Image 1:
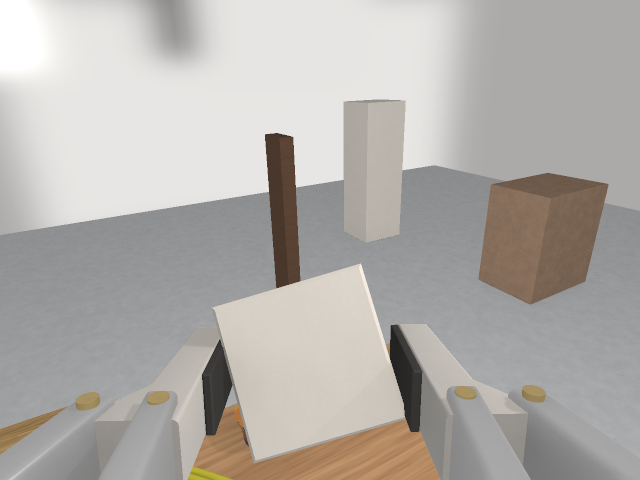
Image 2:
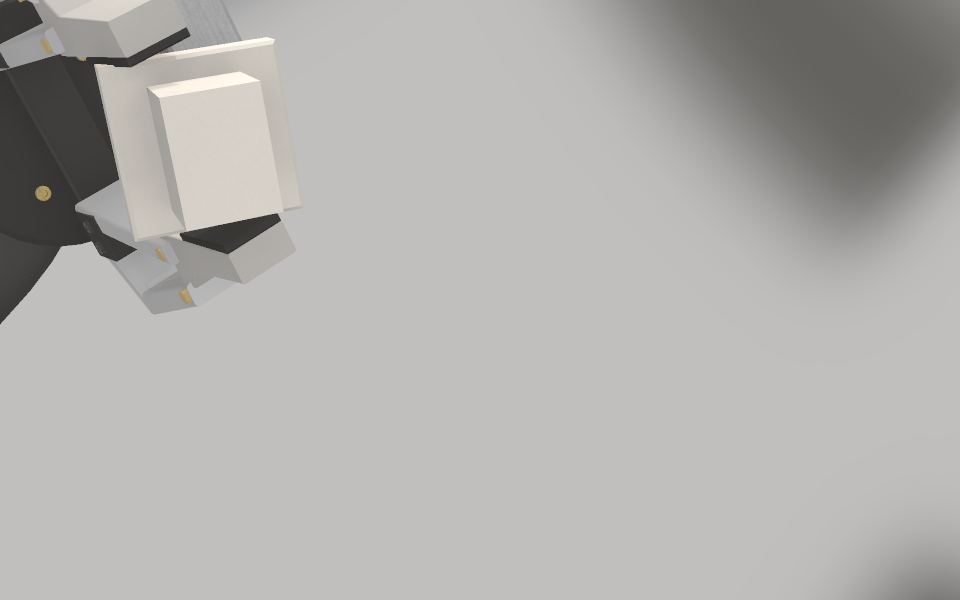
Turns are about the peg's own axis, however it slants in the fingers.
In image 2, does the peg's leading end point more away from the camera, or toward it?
toward
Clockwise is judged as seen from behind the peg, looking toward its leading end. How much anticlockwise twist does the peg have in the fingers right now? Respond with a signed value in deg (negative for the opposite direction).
15.8
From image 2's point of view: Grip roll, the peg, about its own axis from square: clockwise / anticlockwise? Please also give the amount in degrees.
15.8° clockwise
